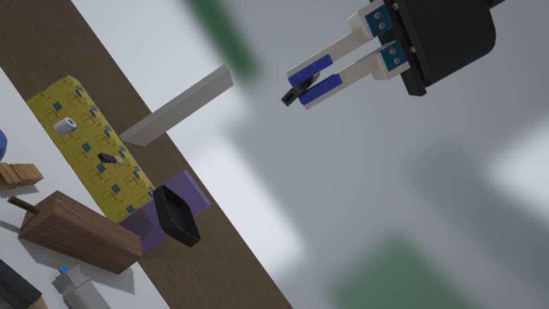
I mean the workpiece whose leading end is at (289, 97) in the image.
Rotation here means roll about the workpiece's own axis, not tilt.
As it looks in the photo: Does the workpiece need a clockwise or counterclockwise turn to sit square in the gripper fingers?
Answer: clockwise

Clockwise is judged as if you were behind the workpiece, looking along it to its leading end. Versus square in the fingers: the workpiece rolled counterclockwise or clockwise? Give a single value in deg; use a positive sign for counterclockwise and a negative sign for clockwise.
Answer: -16
